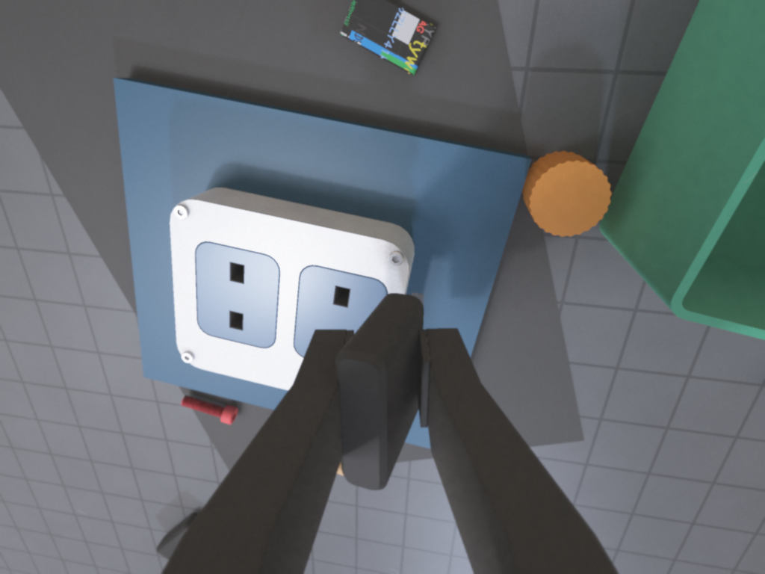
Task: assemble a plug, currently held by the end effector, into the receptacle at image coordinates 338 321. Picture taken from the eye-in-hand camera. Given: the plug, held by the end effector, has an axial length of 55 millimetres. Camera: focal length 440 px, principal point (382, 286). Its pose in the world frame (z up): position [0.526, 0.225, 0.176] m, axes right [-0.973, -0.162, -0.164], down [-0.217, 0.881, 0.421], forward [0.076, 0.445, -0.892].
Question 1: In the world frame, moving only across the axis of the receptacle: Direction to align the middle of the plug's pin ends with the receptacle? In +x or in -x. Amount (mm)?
+x, 30.7 mm
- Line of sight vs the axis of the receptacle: 33°
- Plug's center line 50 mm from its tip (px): (367, 415)

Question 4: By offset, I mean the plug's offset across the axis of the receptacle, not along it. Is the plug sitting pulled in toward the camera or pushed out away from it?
Pulled in toward the camera, 13.8 mm.

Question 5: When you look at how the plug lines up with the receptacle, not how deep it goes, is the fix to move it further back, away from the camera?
Yes

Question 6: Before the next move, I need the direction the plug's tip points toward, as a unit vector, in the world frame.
[-0.18, -0.01, -0.98]

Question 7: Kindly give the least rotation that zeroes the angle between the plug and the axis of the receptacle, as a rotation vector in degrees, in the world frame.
[1, -10, 0]

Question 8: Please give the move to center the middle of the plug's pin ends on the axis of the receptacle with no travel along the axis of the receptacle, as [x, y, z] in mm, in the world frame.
[30.7, 9.8, 0.0]
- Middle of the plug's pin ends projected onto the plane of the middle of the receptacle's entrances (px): (419, 317)

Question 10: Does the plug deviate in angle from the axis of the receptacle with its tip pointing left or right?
Right
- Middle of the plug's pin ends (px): (417, 328)
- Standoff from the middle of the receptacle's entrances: 8.2 mm
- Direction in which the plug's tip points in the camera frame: [0.33, -0.38, 0.86]
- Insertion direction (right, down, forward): [0.16, -0.42, 0.89]
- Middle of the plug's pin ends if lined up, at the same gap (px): (332, 331)

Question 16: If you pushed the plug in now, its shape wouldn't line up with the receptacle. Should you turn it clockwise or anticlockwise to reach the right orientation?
Turn it clockwise.

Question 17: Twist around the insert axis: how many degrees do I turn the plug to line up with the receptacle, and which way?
10°, clockwise
